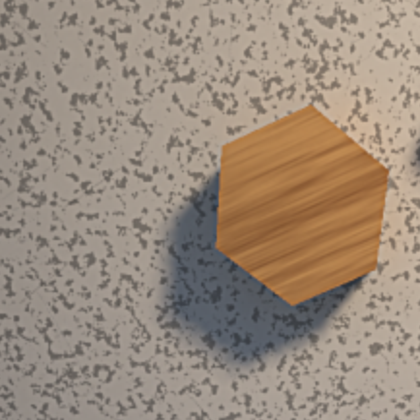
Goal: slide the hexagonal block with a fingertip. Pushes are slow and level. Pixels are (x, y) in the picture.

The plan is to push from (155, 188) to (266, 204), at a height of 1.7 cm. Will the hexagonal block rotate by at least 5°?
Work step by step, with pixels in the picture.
In the picture, it goes mostly right.
The center of mass is at (303, 211).
The push's line passes through the center of mass.
Pushing right, through the center of mass, slides it with almost no turn.
Answer: No.
